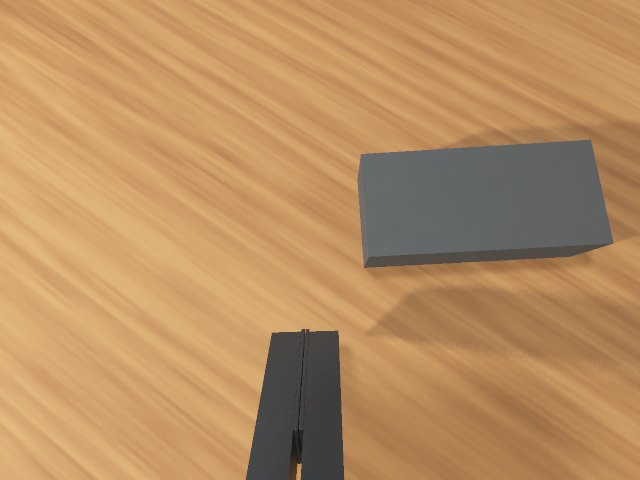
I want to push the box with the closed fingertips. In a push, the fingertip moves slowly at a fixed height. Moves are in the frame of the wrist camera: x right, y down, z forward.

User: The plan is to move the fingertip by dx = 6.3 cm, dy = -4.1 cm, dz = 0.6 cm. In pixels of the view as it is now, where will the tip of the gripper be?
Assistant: (494, 217)

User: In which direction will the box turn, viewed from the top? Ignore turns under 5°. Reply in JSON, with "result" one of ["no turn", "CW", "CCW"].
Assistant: {"result": "no turn"}
